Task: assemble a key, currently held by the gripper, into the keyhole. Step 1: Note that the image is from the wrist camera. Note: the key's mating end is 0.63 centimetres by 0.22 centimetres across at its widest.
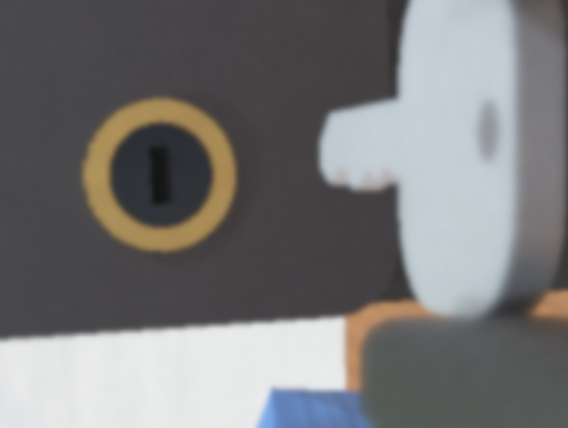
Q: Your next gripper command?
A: Twist the key 3 deg counterclockwise, as seen from its rear end. Then slide it straight in.
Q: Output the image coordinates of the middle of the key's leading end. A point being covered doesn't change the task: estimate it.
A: (333,155)
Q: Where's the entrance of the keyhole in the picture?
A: (161,175)
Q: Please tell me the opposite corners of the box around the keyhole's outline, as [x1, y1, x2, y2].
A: [148, 145, 174, 204]
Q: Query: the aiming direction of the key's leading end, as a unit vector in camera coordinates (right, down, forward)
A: [-0.24, 0.00, 0.97]
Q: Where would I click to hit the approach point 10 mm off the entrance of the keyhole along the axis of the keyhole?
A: (179,172)
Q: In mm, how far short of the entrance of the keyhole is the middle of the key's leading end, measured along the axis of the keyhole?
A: Hard to tell from nearly end-on: roughly 59 to 84 mm. A side view would settle it.
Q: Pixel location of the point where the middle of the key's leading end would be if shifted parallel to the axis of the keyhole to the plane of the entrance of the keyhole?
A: (161,175)
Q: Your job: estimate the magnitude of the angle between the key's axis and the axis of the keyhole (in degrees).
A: 1 deg
